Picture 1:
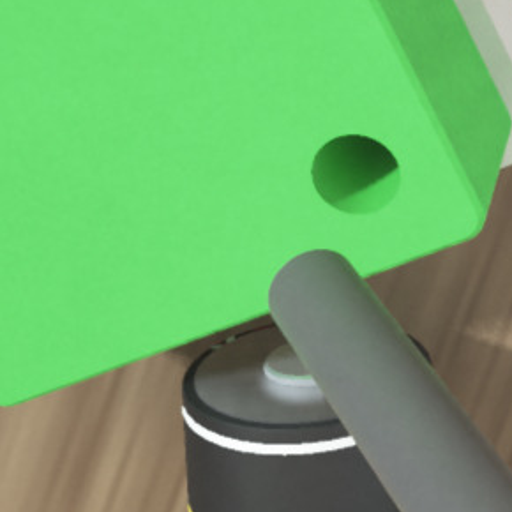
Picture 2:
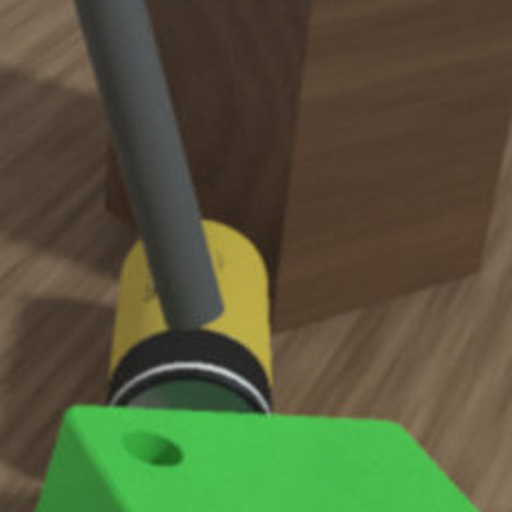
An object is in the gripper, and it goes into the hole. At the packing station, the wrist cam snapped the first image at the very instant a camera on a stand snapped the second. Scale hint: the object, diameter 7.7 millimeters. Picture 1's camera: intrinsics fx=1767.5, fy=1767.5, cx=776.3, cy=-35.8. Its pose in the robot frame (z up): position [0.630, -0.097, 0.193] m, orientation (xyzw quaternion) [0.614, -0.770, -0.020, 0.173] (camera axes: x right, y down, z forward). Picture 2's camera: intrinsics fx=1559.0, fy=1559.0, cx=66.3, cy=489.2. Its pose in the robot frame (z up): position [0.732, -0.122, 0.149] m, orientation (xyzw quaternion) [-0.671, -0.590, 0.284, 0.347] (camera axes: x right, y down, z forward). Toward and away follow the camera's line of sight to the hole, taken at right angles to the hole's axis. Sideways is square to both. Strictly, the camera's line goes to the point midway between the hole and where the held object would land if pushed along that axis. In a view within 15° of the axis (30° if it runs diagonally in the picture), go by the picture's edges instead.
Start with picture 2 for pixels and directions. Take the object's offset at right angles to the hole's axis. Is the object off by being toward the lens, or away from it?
Away from the lens, 1 mm.
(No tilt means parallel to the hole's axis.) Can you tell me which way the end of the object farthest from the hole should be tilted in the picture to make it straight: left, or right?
Right
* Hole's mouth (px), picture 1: (356, 174)
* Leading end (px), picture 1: (312, 290)
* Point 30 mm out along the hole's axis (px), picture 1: (276, 347)
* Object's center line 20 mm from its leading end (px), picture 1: (398, 411)
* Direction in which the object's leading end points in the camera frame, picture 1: [-0.53, -0.31, 0.79]
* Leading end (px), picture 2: (194, 315)
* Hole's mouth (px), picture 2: (152, 448)
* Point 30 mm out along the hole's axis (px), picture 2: (223, 240)
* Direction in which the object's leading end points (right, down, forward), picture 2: [0.28, 0.83, 0.48]
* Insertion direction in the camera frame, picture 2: [-0.25, 0.82, 0.51]
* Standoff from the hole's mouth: 19 mm
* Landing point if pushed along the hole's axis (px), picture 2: (151, 443)
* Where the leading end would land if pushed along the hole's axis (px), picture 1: (358, 187)
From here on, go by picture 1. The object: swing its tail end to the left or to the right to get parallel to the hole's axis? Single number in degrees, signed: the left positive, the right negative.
+28
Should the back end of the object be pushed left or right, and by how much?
Left, 28°
